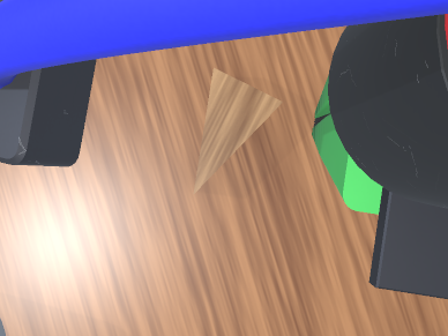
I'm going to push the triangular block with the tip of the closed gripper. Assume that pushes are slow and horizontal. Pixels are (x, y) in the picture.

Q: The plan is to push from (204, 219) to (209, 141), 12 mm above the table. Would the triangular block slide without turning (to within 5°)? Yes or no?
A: No
